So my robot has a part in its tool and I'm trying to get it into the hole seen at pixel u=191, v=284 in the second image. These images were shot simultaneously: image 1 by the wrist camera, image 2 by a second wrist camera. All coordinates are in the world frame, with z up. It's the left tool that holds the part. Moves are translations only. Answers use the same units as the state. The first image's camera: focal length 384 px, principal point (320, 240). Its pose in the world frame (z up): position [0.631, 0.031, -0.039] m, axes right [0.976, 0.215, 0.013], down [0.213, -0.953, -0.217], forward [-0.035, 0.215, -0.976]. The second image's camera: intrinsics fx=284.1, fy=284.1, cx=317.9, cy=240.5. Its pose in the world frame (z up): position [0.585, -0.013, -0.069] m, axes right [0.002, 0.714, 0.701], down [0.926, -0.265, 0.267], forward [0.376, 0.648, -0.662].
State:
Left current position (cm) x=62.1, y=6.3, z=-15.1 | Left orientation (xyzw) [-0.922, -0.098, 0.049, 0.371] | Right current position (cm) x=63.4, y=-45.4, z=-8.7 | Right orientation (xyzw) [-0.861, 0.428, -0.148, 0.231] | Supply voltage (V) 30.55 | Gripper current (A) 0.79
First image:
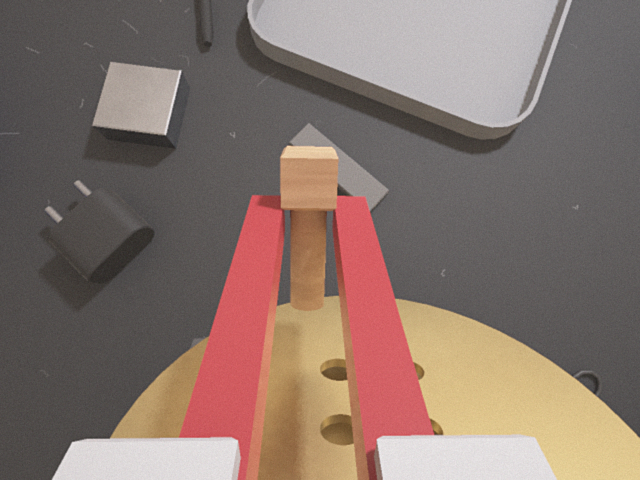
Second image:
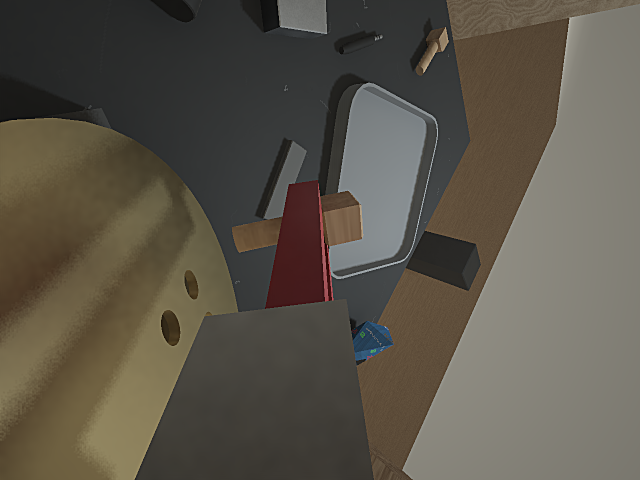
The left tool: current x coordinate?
62.1 cm
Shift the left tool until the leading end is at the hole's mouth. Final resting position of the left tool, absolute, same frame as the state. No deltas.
x=63.6, y=4.5, z=-15.5
